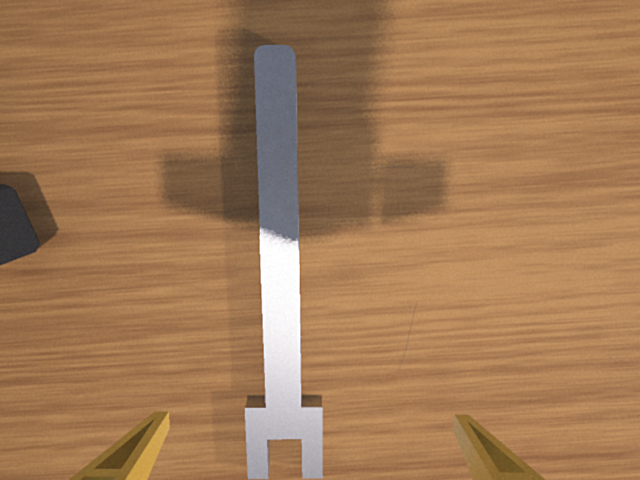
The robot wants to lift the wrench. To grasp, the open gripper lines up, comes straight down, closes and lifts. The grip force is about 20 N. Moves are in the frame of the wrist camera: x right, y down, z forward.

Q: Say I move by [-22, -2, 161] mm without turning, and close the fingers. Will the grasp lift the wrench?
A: Yes

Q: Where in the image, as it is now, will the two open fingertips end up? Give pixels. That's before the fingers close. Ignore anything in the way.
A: [215, 317] and [344, 319]

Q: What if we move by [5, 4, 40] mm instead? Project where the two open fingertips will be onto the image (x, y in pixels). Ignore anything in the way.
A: [219, 390] and [437, 392]

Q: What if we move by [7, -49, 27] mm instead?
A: [216, 238] and [452, 242]

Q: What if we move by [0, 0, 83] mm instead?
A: [227, 350] and [402, 352]

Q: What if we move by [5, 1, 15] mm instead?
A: [201, 404] and [456, 407]

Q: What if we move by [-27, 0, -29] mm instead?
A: [2, 469] and [366, 472]

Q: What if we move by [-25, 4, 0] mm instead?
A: [77, 434] and [362, 437]
